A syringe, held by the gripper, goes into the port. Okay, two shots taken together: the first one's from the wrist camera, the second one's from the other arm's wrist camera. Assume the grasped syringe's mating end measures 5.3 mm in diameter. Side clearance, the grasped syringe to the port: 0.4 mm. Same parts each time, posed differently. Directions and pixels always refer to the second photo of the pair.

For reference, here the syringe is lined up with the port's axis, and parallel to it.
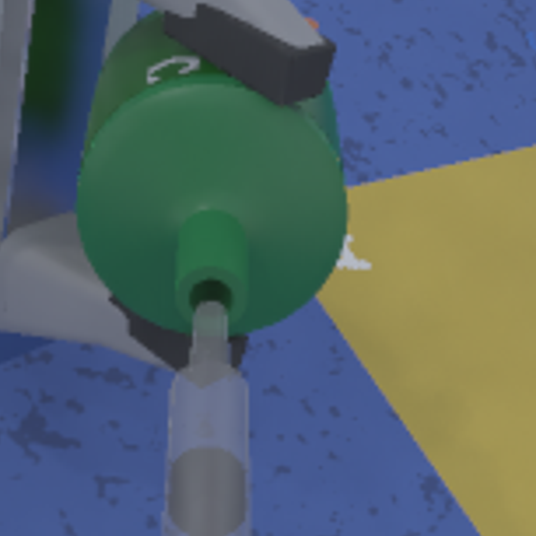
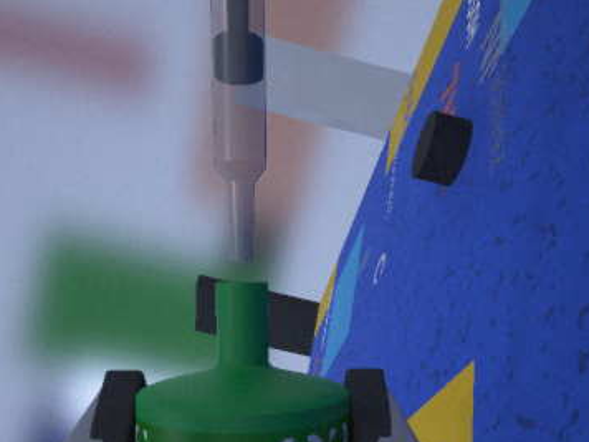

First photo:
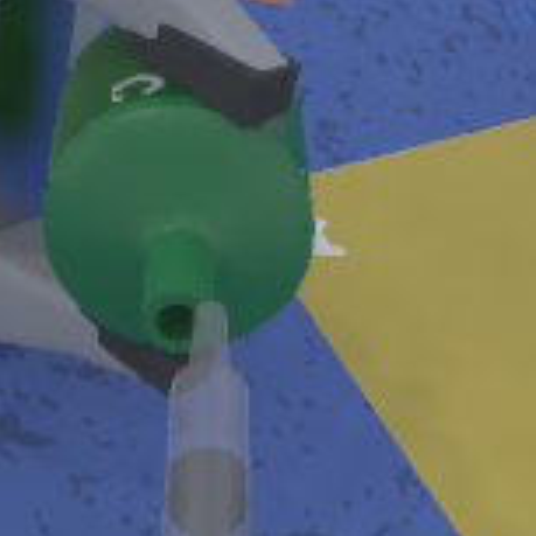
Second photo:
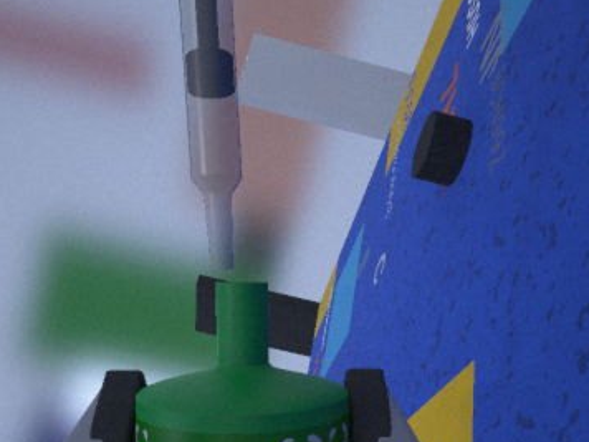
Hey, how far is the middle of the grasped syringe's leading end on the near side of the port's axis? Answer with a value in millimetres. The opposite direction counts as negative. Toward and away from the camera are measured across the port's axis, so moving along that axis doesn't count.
-4.1

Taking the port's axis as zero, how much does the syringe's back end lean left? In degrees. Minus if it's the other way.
2

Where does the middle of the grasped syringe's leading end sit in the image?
(222, 270)

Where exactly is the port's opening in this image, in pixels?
(242, 282)

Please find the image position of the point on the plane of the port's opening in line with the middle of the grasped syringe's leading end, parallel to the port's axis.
(222, 282)
